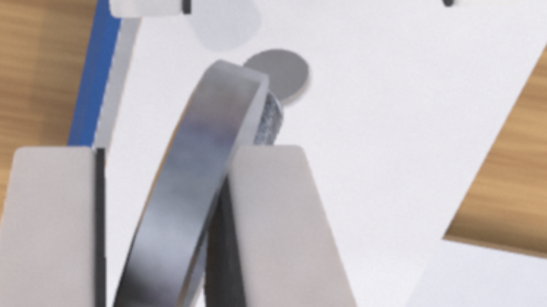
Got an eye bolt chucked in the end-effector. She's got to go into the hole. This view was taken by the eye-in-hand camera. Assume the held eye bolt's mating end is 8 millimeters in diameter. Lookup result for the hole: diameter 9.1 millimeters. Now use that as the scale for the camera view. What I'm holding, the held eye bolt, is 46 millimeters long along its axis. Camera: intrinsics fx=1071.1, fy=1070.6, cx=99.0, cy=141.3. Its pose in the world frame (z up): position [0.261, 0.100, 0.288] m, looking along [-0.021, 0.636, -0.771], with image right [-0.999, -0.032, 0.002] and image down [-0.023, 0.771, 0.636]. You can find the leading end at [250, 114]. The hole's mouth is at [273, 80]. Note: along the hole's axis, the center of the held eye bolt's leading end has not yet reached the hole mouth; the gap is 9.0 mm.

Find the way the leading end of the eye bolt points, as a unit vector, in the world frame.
[-0.32, 0.29, -0.90]
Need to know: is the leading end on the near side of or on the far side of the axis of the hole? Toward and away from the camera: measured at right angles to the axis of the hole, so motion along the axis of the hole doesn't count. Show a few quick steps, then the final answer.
Leading end at [250, 114], hole at [273, 80]
Gap along the axis ≈ 9.0 mm
Pushed straight in, it lands at [242, 68]
Its miss has a component of 17.7 px to the near side
Scale that way ≈ 6.5 px/mm
Offset = 17.7 / 6.5 = 2.7 mm
Final answer: near side
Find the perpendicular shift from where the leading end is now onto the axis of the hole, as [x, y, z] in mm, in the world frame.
[-4.1, 1.7, 0.0]
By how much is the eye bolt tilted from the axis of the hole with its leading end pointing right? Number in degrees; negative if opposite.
13
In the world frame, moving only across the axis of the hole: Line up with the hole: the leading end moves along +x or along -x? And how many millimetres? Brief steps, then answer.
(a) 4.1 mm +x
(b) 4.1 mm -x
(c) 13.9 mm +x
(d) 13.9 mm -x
Move right ≈ 3.5 mm, along [-0.96, -0.28, 0.00]
Move to the far side ≈ 2.7 mm, along [-0.28, 0.96, 0.00]
x: 3.5 × -0.96 + 2.7 × -0.28 = -4.1 mm
Final answer: b
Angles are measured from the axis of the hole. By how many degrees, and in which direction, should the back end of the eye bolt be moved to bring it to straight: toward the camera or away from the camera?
22°, away from the camera
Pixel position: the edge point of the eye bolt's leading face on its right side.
[282, 109]
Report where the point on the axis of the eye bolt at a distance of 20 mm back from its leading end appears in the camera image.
[214, 178]
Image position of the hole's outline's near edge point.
[268, 51]
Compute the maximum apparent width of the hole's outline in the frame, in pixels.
75 px
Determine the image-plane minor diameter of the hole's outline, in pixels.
58 px
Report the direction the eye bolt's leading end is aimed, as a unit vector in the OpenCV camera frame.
[0.30, -0.34, 0.89]
